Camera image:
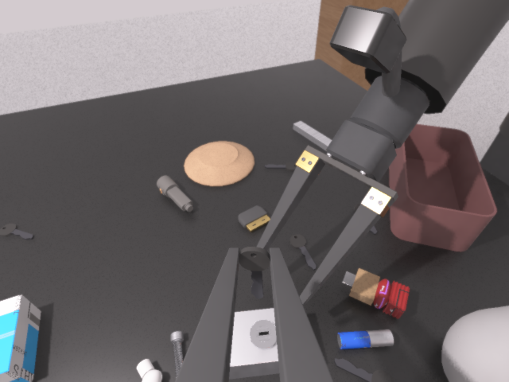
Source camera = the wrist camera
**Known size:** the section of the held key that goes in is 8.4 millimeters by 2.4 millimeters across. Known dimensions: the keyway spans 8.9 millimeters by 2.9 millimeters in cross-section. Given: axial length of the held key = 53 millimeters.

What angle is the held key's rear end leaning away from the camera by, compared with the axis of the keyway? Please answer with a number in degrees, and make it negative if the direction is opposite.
5
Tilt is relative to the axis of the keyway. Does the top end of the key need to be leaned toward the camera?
Yes
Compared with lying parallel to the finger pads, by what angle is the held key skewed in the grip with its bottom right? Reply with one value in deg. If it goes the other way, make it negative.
3
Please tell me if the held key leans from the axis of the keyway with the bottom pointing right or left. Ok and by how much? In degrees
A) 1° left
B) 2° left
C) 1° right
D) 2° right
D
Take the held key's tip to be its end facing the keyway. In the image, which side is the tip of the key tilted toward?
Right
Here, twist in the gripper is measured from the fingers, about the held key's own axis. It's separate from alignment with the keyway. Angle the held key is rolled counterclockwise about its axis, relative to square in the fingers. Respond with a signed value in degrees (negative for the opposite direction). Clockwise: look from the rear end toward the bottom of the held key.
-7
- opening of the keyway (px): (263, 333)
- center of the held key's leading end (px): (257, 297)
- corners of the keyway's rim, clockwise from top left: (258, 332), (268, 331), (269, 334), (259, 335)
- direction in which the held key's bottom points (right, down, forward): [0.05, 0.78, 0.63]
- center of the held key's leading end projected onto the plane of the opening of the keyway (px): (258, 333)
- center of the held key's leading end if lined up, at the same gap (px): (263, 296)
